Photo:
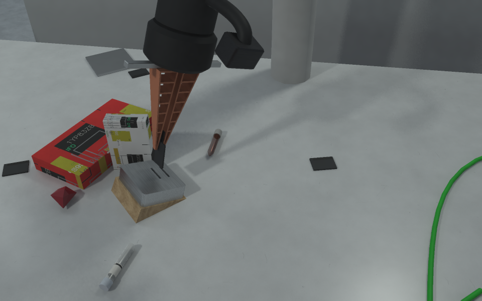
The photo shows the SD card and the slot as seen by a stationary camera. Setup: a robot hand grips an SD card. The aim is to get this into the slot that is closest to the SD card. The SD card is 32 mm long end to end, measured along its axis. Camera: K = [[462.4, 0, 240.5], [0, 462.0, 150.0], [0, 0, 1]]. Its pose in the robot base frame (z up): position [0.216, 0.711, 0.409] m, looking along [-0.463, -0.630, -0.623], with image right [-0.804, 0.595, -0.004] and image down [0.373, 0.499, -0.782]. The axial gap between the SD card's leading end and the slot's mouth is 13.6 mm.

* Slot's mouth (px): [155, 173]
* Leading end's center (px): [157, 163]
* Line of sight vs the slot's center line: 58°
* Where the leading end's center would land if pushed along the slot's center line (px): [155, 173]
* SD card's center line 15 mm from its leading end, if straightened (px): [159, 153]
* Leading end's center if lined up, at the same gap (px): [157, 163]

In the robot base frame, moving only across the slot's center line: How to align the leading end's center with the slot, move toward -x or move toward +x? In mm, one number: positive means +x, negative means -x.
0.0

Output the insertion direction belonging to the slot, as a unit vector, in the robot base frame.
[0.29, 0.00, -0.96]

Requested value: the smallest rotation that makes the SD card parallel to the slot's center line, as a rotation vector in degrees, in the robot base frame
[-2, -2, -1]

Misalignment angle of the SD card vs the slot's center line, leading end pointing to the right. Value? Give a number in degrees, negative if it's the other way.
3

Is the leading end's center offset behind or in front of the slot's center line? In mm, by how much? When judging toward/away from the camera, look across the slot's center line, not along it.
Unclear from this view: probably between 5.0 mm in front and 5.0 mm behind. A closer look or another angle would help.
